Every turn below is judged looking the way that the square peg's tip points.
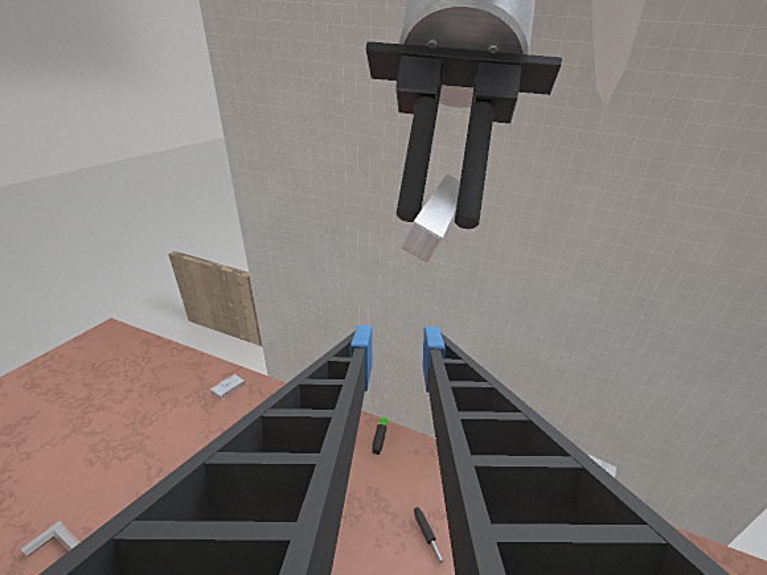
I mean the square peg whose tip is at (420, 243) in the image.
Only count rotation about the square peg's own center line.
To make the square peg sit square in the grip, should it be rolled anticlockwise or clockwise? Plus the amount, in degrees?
22° clockwise

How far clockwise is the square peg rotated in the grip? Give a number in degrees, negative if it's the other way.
-22
